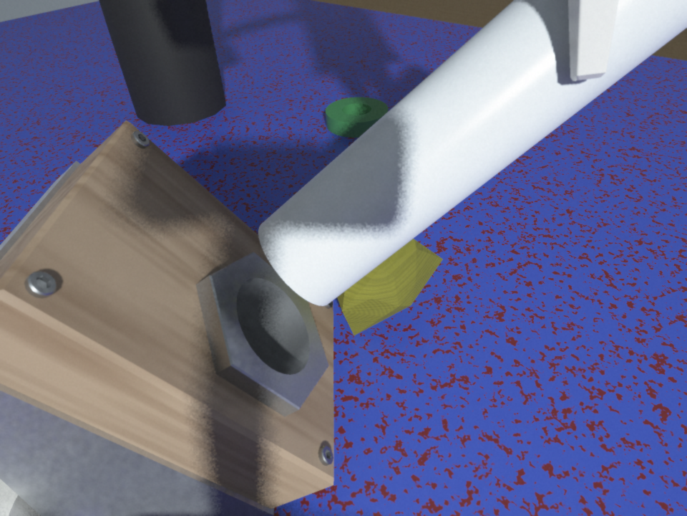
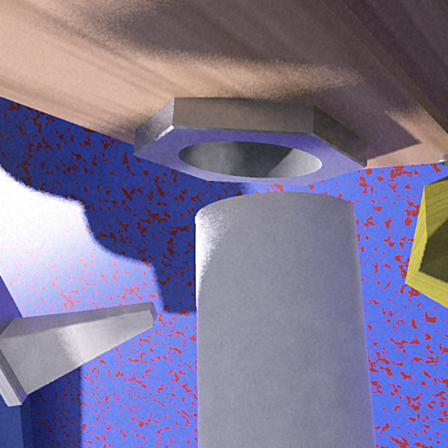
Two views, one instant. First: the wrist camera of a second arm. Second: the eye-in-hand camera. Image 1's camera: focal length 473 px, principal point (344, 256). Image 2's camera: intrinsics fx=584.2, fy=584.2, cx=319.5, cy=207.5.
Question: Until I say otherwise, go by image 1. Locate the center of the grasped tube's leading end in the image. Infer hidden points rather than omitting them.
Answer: (296, 262)
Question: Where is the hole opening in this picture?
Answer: (275, 324)
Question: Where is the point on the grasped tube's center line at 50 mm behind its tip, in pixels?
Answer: (441, 142)
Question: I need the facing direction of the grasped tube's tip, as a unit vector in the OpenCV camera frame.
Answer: [-0.75, 0.60, 0.29]
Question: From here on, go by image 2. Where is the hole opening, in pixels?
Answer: (251, 161)
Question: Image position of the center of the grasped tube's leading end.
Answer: (276, 216)
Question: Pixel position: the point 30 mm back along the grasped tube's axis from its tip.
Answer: (284, 387)
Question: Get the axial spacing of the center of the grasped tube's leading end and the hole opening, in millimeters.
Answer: 12.8 mm
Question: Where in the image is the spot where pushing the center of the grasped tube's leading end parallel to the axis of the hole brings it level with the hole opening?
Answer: (279, 148)
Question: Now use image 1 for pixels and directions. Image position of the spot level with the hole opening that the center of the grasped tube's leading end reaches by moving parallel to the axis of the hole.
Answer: (263, 284)
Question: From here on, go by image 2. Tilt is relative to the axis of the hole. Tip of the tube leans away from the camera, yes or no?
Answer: Yes
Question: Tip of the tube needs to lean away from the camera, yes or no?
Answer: No
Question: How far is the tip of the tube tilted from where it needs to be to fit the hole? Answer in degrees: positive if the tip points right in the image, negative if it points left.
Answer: -6°
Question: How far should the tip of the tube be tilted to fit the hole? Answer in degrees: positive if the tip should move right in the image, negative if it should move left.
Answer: +6°
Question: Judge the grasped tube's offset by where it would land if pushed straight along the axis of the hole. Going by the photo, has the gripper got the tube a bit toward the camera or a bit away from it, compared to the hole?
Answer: A bit toward the camera, 11.5 mm.
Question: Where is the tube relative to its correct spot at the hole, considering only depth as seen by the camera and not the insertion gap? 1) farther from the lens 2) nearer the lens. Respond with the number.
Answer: 2
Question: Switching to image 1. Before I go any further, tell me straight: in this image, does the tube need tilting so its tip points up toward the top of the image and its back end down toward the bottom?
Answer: Yes
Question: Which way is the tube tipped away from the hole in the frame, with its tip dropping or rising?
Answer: dropping
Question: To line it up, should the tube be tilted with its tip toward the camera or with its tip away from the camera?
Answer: Tilt it 5° with its tip away from the camera.
